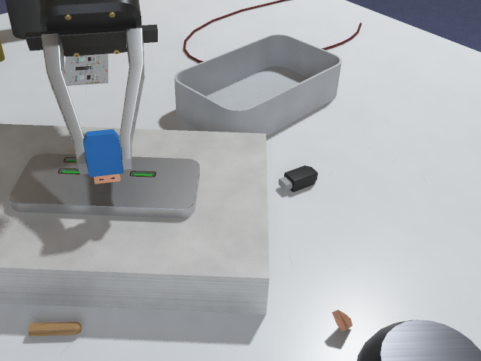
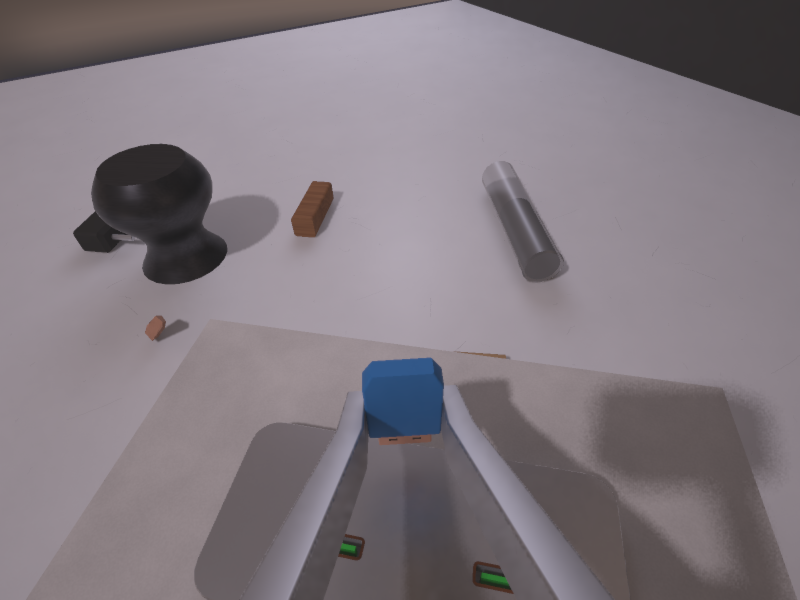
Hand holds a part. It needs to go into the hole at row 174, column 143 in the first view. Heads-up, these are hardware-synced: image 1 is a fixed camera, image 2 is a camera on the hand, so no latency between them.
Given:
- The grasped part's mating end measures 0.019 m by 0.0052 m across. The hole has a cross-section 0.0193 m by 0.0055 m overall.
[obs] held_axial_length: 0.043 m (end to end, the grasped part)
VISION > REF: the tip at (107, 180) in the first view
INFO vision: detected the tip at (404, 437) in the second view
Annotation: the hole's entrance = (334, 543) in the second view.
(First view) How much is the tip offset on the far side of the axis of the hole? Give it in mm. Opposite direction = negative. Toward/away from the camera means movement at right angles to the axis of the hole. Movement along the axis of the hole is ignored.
-27.8
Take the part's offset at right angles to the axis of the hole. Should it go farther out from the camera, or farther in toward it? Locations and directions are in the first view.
Farther out from the camera, 27.8 mm.
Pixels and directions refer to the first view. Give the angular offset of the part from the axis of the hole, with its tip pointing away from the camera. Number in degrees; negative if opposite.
0
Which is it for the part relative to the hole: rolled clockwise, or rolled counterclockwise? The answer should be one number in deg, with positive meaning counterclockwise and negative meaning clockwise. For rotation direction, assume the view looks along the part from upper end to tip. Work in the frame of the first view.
14
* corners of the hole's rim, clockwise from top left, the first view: (131, 171), (155, 172), (154, 176), (130, 175)
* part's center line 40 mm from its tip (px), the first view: (100, 136)
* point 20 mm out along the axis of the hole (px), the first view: (141, 154)
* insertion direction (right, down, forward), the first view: [-0.02, 0.79, 0.61]
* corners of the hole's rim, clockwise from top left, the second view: (310, 529), (362, 540), (358, 557), (305, 546)
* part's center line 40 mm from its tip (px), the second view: (402, 372)
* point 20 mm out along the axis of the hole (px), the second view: (325, 523)
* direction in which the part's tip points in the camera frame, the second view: [0.03, 0.70, 0.71]
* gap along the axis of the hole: 18.9 mm
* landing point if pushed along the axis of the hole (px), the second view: (405, 460)
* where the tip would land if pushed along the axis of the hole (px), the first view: (110, 200)
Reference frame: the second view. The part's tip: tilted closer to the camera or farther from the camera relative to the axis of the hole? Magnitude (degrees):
0°
